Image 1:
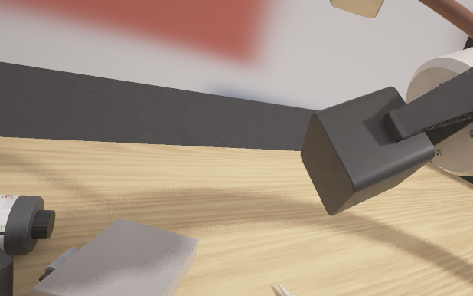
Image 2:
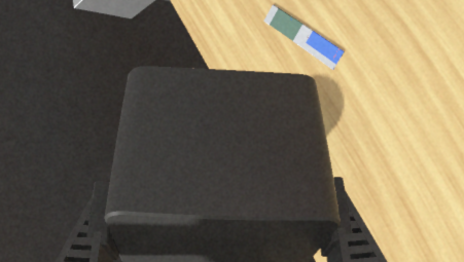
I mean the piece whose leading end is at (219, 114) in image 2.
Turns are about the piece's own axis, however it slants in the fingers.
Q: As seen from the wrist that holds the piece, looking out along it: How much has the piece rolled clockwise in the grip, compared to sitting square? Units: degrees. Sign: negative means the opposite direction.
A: 5
